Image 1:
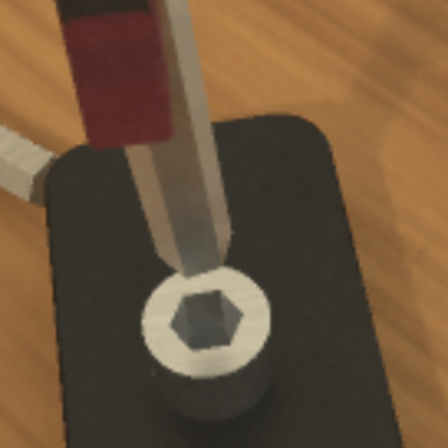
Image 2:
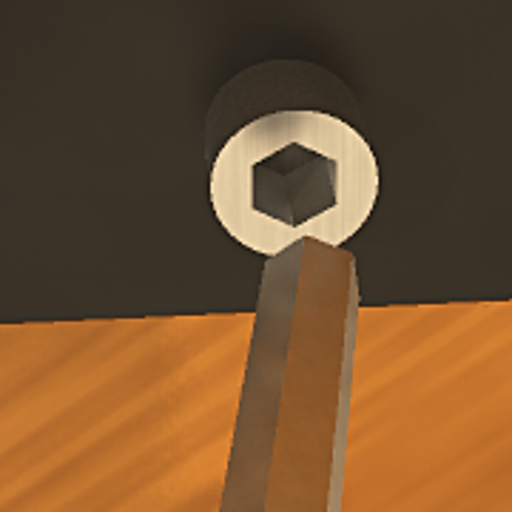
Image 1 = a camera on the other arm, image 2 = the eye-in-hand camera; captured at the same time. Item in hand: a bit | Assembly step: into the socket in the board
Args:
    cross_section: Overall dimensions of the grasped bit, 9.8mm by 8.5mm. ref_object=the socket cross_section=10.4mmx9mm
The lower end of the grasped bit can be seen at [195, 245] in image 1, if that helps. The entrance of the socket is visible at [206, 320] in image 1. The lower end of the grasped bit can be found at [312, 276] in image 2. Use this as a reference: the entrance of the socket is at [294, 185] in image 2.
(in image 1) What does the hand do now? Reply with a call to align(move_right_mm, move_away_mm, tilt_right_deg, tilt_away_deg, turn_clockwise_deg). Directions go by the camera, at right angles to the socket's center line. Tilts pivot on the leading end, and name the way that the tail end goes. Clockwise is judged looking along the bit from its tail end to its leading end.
align(0.0, 0.0, 2, 10, 8)
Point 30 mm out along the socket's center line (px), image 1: [187, 193]
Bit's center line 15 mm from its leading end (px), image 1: [182, 195]
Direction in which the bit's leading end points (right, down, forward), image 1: [0.08, 0.46, 0.88]
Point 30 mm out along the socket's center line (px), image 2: [326, 341]
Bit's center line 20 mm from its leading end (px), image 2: [297, 386]
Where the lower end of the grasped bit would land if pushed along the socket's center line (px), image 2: [293, 185]
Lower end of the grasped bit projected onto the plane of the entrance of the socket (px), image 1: [206, 320]
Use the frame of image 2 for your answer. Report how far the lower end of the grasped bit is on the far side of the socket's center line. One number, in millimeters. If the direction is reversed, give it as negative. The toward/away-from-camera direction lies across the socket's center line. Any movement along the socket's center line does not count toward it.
0.0
